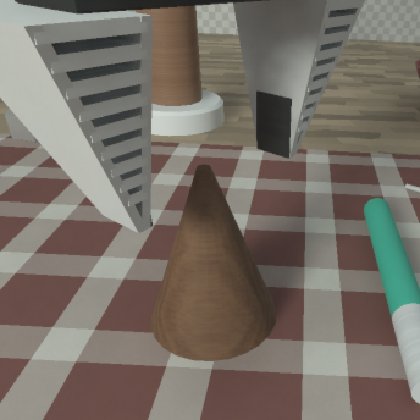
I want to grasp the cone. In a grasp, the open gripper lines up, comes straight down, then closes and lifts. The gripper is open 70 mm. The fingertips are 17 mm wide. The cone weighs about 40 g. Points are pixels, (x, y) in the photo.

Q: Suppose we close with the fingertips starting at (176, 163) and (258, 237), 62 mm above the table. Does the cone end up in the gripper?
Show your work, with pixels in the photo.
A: Way in: clear.
The fingers overlap it by 11 mm from their tips.
Width at the pads: 12 mm
Once gripped, the pads press on it about 20° from head-on.
Weight: about 40 g
Center of mass: (212, 280), 0 mm horizontally from the middle of where it's gripped
The pads can hold that.
Answer: Yes
